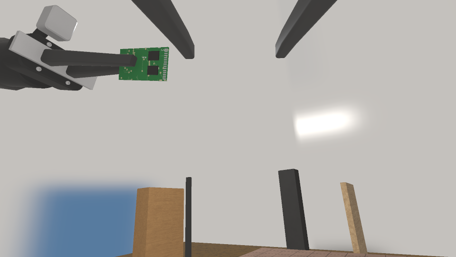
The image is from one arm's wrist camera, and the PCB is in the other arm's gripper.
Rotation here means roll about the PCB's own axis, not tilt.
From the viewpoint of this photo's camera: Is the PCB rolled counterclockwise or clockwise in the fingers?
Counterclockwise
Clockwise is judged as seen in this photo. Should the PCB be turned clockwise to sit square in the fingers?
Yes
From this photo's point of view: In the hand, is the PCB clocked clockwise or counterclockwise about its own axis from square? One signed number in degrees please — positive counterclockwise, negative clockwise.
18
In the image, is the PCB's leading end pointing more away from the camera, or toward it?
Toward
